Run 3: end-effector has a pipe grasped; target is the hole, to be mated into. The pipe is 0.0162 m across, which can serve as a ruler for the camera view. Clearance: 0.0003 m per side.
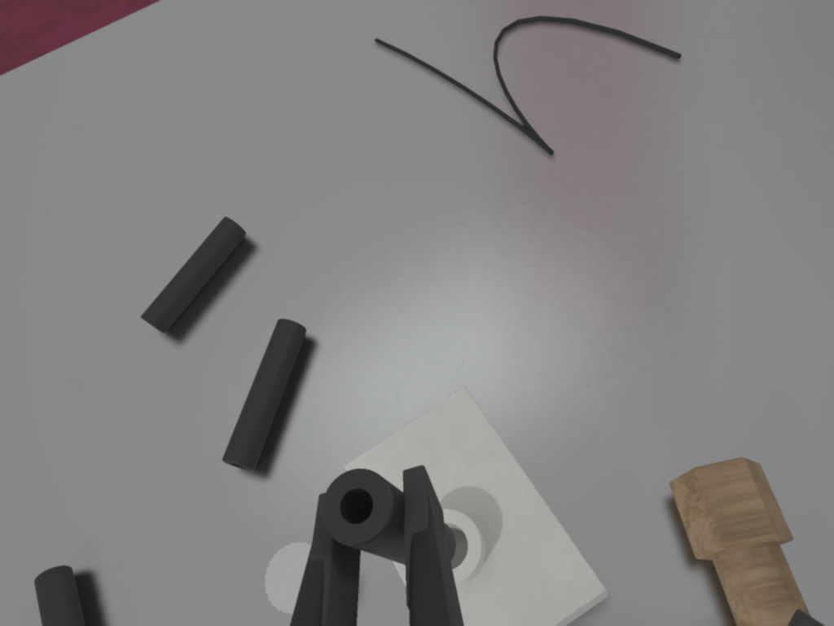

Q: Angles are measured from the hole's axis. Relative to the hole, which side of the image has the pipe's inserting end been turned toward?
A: Left
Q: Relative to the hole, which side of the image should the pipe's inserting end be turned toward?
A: Right
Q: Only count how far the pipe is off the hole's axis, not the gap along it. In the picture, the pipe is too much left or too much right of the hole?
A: Too much right
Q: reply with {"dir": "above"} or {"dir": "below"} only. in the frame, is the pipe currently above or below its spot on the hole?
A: {"dir": "below"}
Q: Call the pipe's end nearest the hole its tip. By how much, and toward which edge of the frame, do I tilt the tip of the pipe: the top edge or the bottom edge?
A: 3° toward the bottom edge
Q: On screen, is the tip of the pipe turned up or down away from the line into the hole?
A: up
